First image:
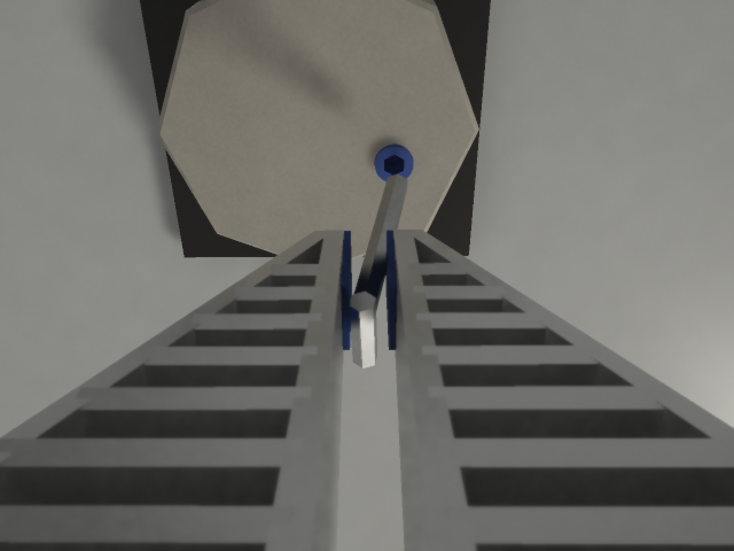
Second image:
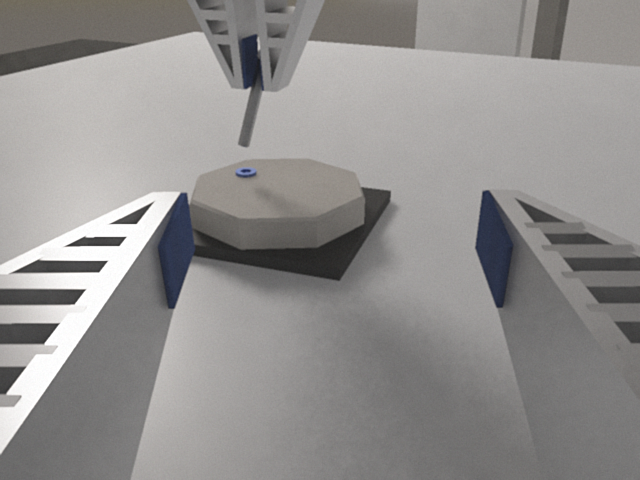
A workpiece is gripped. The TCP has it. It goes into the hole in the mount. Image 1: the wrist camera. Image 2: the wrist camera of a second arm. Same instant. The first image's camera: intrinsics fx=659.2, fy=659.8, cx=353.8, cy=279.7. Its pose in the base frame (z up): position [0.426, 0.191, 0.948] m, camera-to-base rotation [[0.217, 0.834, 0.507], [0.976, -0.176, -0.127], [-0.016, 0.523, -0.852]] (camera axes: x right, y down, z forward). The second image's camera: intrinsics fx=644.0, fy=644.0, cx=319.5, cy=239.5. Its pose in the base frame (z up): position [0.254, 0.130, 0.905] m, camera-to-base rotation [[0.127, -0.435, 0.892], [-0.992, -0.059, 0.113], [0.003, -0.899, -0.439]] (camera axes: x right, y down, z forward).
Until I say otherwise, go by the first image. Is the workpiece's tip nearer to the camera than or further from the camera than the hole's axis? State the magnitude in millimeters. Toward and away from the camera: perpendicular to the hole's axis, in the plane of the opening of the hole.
Nearer, 0.4 mm
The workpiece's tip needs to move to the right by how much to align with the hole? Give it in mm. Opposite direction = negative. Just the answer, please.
-0.4
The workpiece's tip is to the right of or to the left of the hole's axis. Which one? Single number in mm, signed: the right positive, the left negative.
0.4
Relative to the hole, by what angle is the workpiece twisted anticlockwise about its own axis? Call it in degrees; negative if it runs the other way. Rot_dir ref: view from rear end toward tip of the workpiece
0
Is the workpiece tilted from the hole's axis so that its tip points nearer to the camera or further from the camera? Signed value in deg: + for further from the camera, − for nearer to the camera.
-12
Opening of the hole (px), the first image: (394, 165)
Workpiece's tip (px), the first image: (397, 182)
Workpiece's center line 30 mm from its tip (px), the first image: (366, 296)
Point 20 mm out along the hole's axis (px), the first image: (398, 207)
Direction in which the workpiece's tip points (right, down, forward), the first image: [0.21, -0.70, 0.69]
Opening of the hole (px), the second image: (245, 170)
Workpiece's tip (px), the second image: (243, 146)
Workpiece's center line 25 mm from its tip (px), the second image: (259, 78)
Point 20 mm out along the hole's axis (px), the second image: (243, 118)
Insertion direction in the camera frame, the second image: [0.00, 0.90, 0.44]
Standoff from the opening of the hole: 9.7 mm
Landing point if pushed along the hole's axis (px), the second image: (244, 171)
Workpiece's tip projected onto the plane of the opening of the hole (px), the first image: (395, 163)
